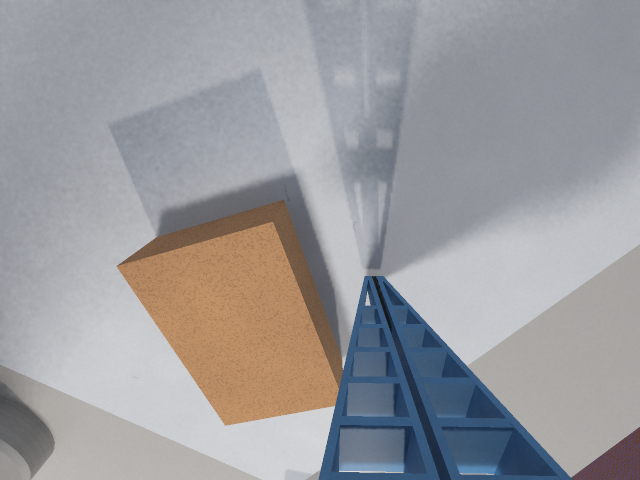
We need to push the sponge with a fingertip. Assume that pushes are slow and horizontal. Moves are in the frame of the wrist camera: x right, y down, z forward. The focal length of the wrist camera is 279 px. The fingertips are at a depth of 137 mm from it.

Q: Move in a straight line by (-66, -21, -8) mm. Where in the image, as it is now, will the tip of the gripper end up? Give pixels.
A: (233, 238)

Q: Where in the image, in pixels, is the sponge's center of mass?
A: (252, 322)

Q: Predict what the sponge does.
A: It slides, and turns counterclockwise by about 30° (seen from above).

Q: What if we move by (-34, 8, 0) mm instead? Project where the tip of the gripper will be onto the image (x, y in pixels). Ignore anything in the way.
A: (304, 298)

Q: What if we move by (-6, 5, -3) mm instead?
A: (362, 292)

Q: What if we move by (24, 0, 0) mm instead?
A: (421, 281)

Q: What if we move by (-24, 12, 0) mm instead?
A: (325, 305)

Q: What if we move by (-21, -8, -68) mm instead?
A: (342, 290)
